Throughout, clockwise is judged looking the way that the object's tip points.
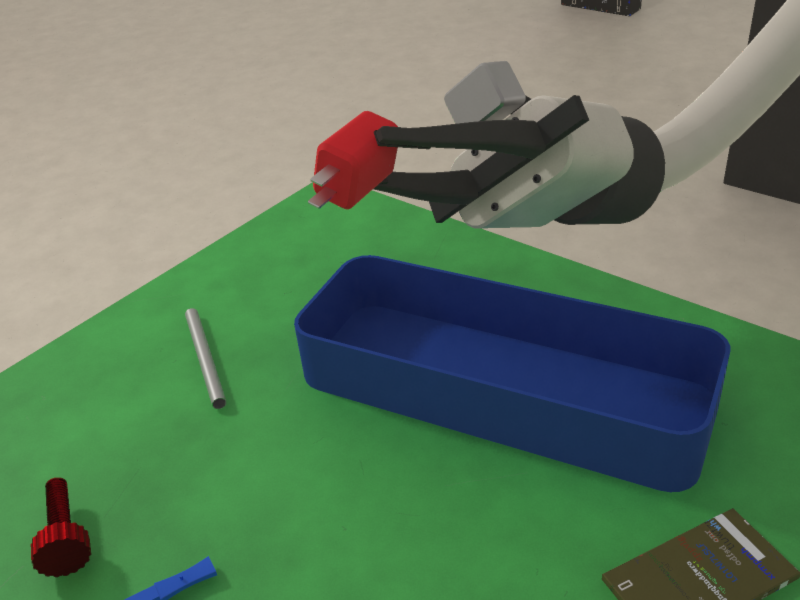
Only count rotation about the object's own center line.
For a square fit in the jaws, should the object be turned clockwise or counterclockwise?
Counterclockwise

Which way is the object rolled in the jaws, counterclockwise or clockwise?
Clockwise

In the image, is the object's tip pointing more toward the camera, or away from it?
Toward
